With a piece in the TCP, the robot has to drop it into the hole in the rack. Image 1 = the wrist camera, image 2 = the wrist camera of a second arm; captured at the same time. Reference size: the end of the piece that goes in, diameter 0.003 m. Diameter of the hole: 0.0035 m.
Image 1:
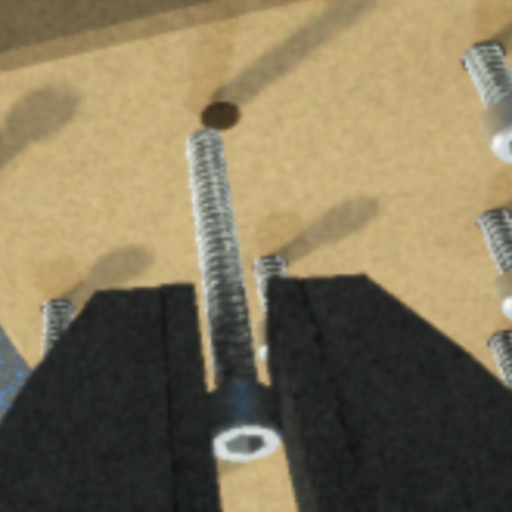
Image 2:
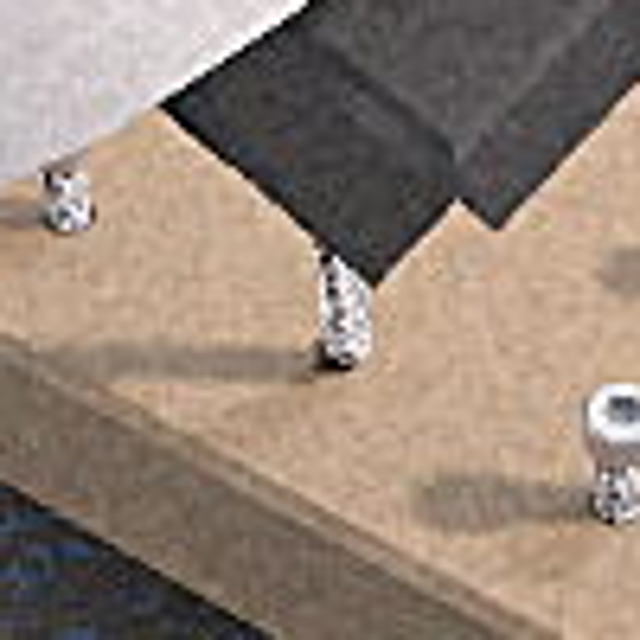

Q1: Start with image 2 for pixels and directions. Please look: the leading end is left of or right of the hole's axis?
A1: Right
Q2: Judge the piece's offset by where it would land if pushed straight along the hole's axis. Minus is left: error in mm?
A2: 1 mm
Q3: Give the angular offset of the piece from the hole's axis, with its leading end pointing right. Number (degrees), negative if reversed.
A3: 0.8
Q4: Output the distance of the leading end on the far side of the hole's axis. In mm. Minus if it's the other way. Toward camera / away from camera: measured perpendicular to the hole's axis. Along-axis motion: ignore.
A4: -1
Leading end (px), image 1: (204, 139)
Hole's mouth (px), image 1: (220, 116)
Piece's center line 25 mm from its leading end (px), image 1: (245, 441)
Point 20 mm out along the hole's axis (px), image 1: (251, 331)
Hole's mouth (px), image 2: (332, 354)
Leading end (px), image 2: (348, 344)
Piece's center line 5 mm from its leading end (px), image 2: (343, 295)
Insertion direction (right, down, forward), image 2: [0.03, 0.68, 0.73]
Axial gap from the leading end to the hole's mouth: 2 mm
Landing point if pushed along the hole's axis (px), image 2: (350, 367)
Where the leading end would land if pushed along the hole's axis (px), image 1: (201, 119)
